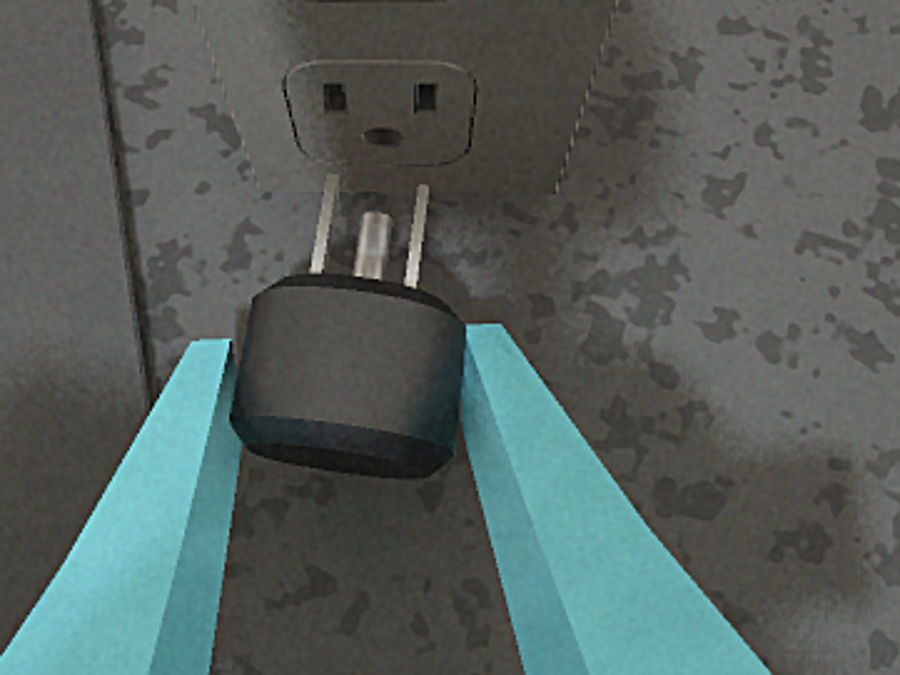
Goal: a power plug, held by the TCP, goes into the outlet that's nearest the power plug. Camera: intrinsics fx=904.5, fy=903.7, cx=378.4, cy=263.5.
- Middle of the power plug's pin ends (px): [378, 200]
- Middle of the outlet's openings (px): [381, 118]
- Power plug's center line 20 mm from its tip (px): [358, 331]
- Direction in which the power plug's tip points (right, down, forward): [0.14, -0.94, 0.32]
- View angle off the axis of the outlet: 59°
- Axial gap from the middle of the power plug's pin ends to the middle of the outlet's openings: 10 mm
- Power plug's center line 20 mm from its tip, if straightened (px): [373, 330]
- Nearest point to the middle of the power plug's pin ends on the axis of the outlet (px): [379, 181]
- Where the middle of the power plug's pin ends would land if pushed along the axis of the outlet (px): [380, 139]
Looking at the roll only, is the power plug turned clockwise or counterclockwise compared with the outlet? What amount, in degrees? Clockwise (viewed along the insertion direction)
3° clockwise
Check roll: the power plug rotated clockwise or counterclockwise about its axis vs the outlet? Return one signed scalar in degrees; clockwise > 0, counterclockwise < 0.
3
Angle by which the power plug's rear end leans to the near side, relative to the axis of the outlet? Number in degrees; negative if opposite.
-3
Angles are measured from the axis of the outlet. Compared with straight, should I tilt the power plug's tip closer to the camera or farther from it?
Farther from the camera.
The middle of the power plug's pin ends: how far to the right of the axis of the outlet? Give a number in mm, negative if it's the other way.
0
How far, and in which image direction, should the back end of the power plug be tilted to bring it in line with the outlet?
6° to the right
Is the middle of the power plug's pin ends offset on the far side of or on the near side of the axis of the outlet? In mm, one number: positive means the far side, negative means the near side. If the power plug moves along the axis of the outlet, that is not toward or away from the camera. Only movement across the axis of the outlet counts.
6
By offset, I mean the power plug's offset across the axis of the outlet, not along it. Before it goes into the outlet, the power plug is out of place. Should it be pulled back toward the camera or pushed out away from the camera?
Pulled back
